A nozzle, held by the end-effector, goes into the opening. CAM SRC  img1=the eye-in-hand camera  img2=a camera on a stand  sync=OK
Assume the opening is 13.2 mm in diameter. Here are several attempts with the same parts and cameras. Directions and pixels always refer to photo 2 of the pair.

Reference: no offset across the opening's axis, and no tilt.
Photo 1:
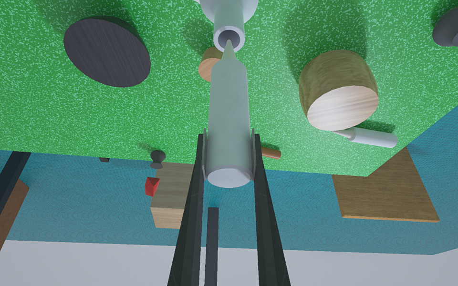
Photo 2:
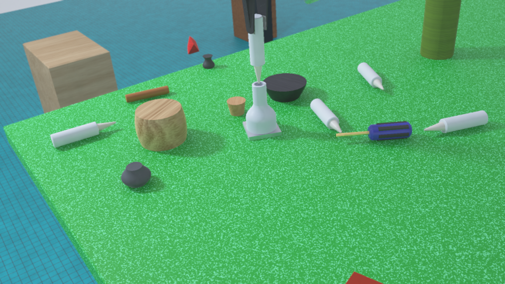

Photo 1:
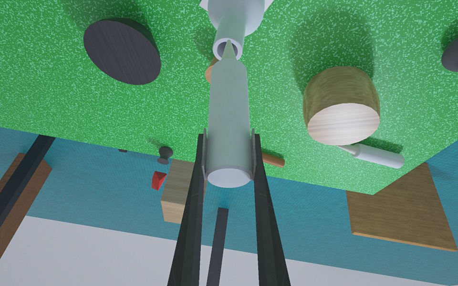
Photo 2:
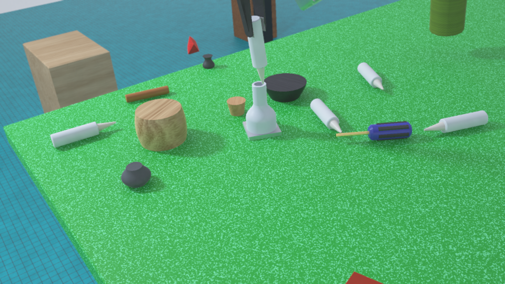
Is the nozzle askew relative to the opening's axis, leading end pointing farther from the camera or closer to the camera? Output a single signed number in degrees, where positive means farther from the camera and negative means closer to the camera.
4.6

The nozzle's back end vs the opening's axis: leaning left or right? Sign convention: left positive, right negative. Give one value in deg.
5.3

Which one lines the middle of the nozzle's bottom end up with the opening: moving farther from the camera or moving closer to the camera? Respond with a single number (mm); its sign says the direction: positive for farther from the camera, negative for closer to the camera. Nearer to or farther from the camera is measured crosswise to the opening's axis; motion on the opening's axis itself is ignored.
7.7

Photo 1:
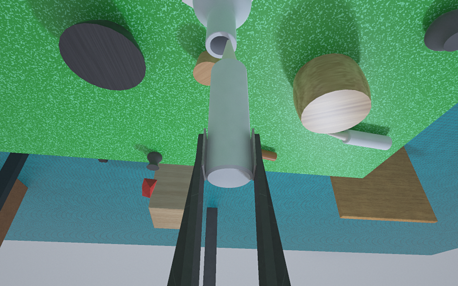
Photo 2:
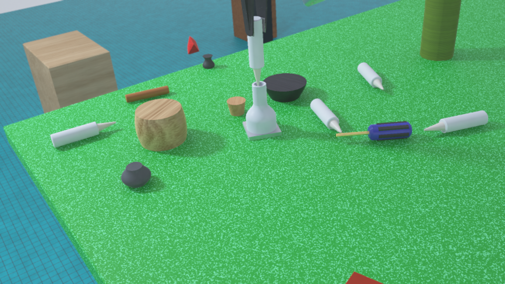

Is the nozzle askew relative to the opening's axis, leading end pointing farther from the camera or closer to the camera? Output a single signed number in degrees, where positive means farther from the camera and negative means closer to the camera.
0.0

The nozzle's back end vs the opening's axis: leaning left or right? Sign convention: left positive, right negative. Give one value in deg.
0.0

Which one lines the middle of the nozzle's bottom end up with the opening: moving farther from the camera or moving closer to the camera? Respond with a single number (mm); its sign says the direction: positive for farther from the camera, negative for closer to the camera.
5.6

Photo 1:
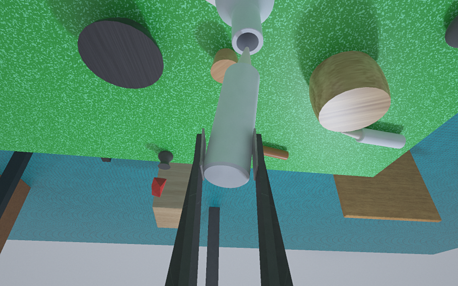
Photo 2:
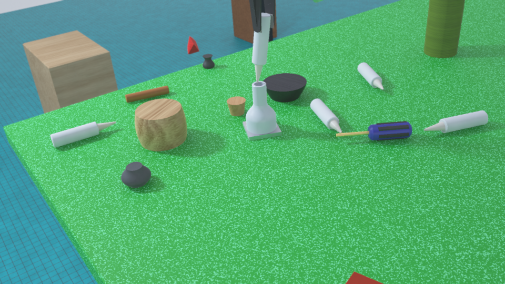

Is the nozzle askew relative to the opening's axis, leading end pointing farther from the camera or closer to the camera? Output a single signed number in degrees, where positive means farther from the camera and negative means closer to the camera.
-2.9

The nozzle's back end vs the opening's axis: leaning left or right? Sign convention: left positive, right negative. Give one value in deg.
-8.1

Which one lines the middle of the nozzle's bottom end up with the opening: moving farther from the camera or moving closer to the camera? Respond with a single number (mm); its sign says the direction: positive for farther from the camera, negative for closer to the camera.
-2.3
